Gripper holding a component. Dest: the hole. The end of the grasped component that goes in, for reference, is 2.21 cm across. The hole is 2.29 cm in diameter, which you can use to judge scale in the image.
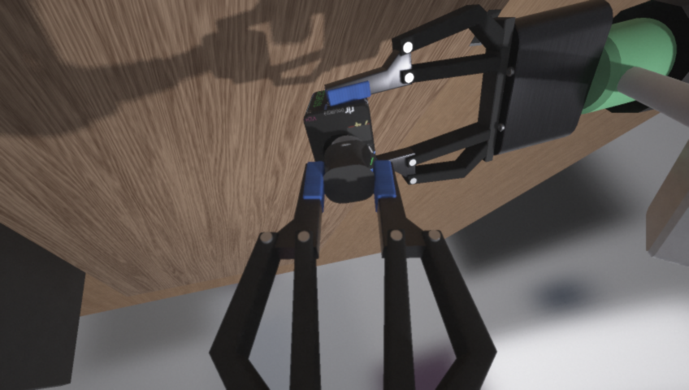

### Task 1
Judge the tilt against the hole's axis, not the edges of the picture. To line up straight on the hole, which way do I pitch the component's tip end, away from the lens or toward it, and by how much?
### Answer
Away from the lens, 2°
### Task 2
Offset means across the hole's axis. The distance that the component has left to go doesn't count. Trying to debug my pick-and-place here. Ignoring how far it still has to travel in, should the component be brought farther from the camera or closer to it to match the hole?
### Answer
Farther
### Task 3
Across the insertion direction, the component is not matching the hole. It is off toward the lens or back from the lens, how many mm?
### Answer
Toward the lens, 1.3 mm.
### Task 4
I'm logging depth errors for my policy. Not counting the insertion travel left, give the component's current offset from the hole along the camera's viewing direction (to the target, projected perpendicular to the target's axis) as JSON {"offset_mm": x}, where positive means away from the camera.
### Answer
{"offset_mm": -1.3}
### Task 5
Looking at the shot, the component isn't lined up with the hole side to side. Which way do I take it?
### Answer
Left
